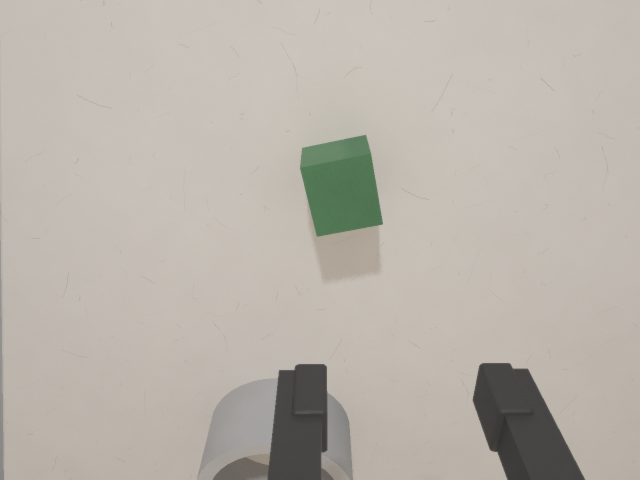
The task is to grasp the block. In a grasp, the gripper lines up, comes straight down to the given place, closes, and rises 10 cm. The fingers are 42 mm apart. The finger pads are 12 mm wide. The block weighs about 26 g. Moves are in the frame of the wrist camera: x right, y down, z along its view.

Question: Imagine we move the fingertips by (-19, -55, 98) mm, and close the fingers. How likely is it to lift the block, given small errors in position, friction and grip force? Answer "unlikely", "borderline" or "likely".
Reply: unlikely

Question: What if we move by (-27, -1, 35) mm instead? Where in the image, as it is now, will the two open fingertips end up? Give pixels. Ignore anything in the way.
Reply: (249, 352) and (368, 352)

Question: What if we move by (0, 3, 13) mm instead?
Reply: (326, 379) and (461, 378)
